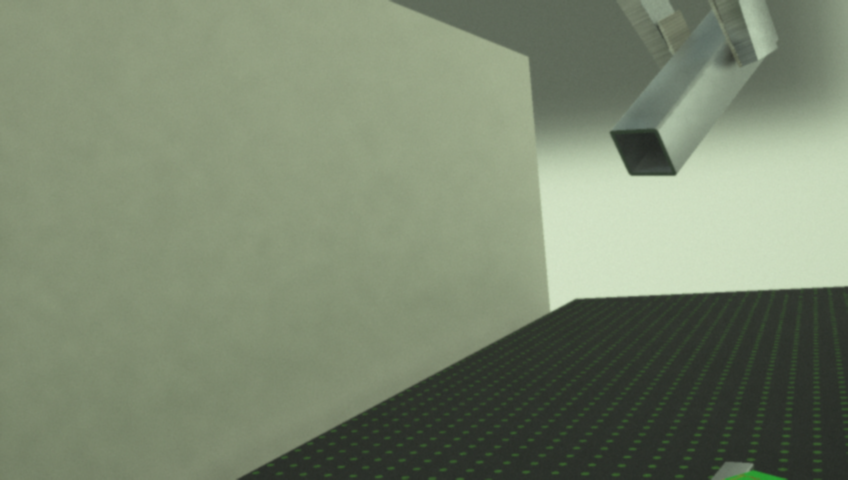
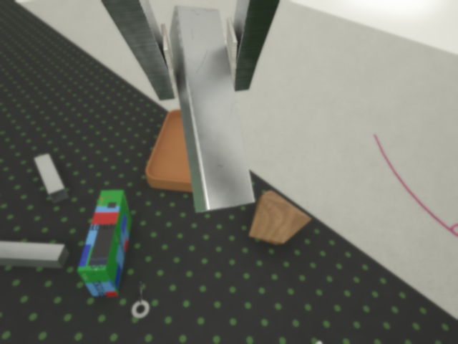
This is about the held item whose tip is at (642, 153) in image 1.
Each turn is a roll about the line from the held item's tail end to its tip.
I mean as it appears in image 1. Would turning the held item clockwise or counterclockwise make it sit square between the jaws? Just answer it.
counterclockwise
